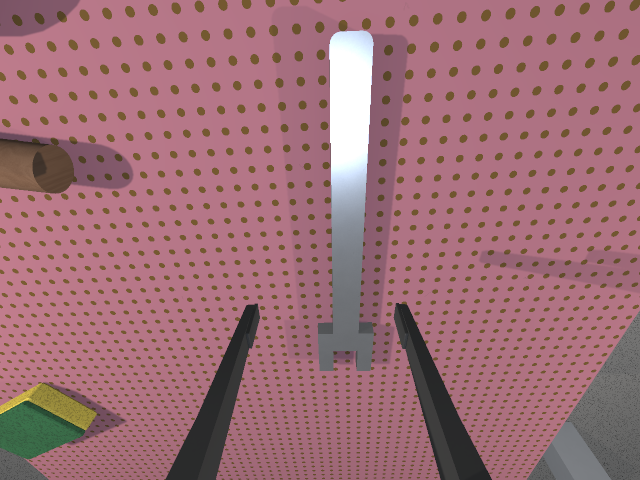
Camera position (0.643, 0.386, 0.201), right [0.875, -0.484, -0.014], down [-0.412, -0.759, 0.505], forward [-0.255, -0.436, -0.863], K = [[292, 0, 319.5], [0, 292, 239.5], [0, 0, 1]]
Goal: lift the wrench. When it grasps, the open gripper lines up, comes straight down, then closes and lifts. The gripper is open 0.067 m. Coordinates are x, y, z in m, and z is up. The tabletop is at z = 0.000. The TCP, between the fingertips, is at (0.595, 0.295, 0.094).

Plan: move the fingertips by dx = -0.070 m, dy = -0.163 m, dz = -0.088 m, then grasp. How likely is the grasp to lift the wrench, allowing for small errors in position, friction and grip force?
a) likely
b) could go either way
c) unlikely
c

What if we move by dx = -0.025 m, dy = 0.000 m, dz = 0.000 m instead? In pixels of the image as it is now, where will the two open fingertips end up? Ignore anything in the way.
(219, 327) and (349, 326)

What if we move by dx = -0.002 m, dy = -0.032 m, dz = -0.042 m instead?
(296, 297) and (396, 297)
